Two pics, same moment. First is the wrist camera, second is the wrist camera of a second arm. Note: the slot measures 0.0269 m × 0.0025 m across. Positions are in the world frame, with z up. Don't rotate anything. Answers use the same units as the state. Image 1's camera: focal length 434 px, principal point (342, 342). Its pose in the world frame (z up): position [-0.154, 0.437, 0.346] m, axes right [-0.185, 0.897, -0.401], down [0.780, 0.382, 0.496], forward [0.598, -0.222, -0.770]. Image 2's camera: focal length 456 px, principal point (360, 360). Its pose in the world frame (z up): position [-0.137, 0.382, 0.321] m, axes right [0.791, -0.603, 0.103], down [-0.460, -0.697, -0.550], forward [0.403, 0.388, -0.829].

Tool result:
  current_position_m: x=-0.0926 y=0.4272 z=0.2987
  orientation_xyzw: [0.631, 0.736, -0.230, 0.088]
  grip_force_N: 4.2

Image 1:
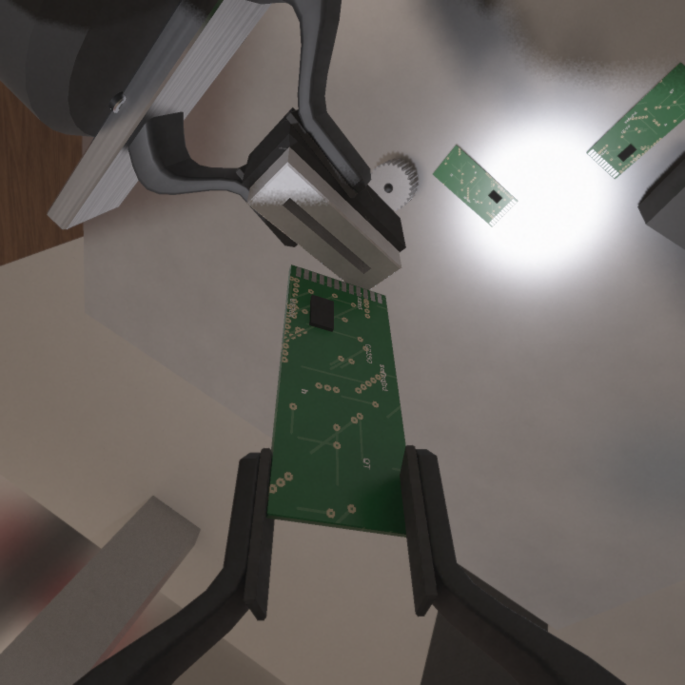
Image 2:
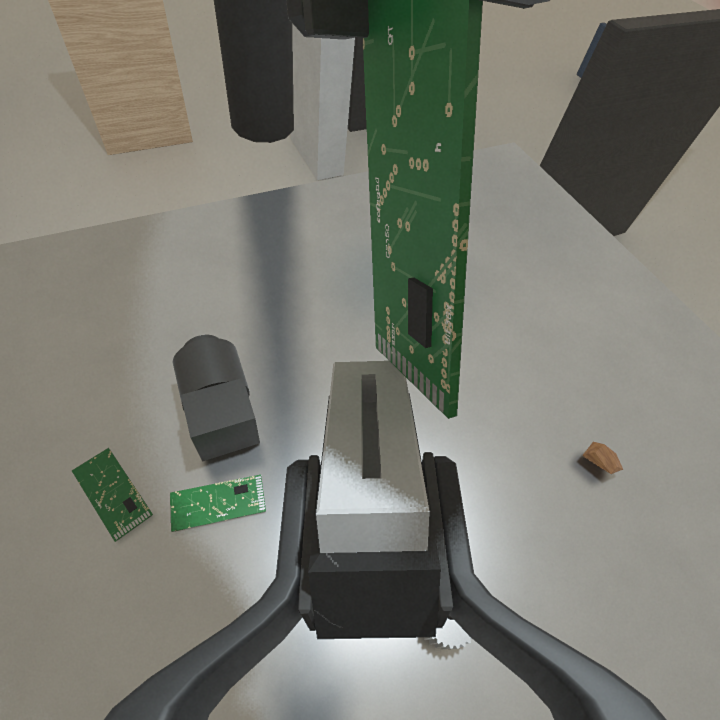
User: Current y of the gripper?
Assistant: 0.4272
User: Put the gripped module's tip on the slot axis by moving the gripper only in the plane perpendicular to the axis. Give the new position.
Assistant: x=-0.1047 y=0.4243 z=0.3029
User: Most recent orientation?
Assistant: [0.631, 0.736, -0.230, 0.088]
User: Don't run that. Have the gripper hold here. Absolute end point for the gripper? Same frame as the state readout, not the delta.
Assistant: x=-0.0926 y=0.4272 z=0.2987
